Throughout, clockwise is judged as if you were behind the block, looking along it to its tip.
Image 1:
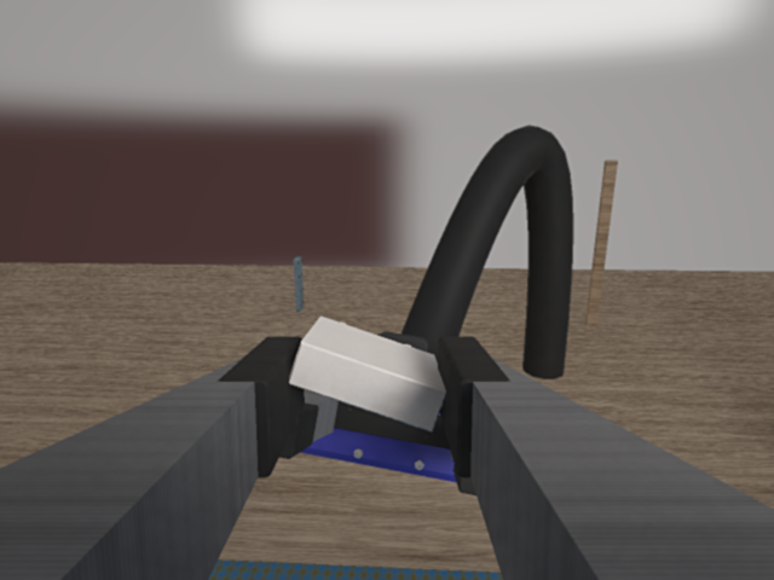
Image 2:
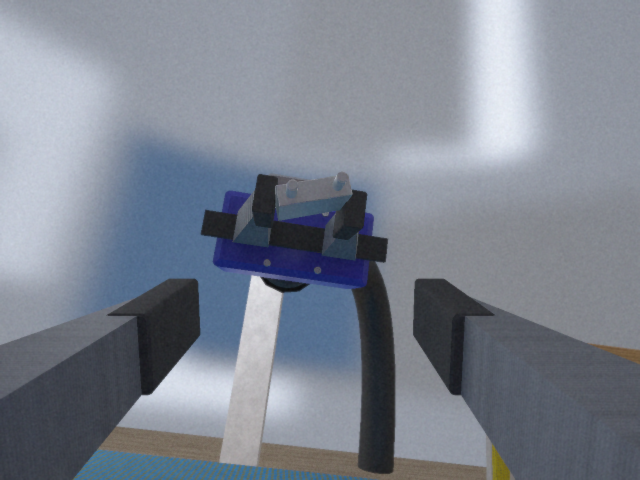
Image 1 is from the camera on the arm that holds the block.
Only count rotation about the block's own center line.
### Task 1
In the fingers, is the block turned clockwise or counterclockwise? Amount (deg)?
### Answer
19° clockwise
